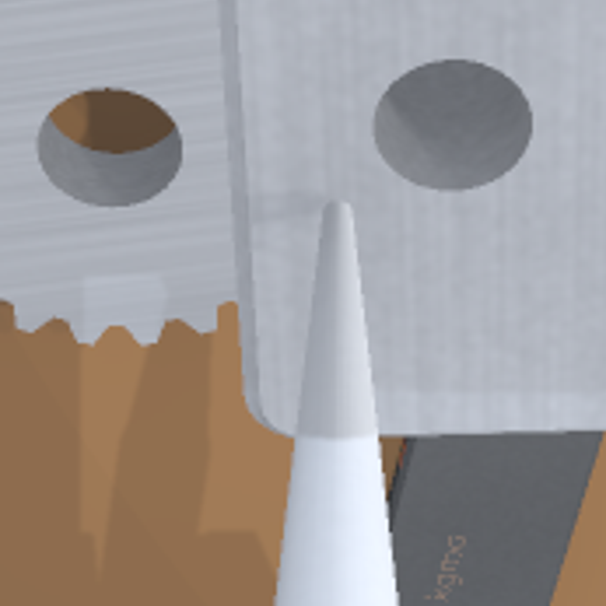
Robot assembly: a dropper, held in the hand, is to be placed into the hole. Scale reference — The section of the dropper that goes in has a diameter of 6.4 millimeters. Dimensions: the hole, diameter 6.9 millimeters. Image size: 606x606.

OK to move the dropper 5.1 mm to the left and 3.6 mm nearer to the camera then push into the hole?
Not yet. That move goes the wrong way. Shift the dropper 5.1 mm to the right and 3.6 mm nearer to the camera. Then push it straight in.
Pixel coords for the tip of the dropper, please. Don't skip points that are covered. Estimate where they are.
[337, 212]
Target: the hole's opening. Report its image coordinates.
[452, 126]
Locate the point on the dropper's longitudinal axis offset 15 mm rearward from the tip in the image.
[336, 434]
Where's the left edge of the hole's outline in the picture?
[373, 128]
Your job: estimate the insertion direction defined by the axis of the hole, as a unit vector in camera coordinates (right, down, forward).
[-0.01, -0.63, 0.78]
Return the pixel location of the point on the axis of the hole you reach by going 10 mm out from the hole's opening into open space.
[460, 267]
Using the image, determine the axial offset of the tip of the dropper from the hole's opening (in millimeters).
1.1
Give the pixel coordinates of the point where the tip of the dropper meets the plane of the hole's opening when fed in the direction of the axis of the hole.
[337, 198]
